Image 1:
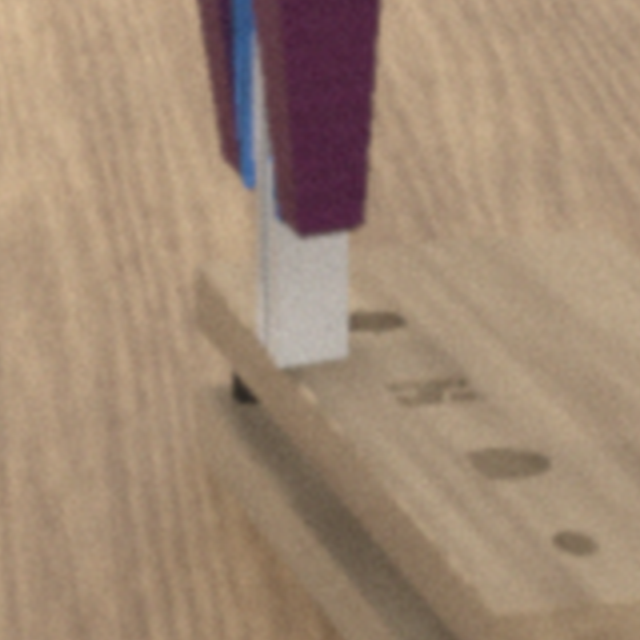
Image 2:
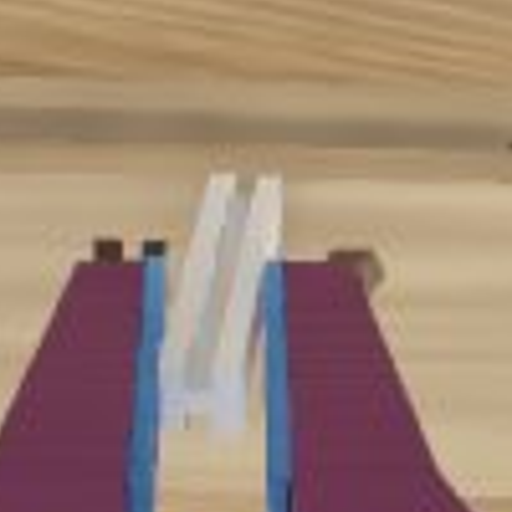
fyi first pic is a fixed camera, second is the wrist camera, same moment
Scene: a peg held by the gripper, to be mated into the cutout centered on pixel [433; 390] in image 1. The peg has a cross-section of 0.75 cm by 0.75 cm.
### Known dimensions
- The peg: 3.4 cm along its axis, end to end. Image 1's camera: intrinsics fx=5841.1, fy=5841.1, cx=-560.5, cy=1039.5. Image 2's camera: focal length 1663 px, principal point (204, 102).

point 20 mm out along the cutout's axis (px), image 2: (127, 390)
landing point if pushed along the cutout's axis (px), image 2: (245, 195)
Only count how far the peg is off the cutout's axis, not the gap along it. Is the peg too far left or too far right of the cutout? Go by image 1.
left
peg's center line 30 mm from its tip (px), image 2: (205, 375)
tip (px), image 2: (246, 205)
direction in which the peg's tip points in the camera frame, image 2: [0.15, -0.46, 0.88]
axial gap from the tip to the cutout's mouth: 0.002 m
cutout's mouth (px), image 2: (130, 270)
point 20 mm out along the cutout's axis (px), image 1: (435, 197)
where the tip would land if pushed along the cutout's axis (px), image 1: (302, 364)
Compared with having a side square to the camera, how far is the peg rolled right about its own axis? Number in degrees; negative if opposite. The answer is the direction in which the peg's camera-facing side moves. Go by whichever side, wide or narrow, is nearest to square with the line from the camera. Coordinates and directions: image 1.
17
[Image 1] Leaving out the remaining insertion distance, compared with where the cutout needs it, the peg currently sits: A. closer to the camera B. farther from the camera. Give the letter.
B
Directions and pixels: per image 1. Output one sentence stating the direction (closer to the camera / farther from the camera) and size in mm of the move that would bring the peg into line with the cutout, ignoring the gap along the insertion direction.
Move it 9 mm closer to the camera.
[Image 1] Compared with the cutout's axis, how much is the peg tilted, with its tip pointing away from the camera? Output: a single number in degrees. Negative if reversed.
10
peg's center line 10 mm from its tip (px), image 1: (301, 258)
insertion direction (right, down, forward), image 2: [-0.02, -0.52, 0.86]
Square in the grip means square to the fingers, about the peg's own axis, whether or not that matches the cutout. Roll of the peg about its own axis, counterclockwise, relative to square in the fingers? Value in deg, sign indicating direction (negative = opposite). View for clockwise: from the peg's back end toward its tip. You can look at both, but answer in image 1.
0
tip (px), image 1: (302, 346)
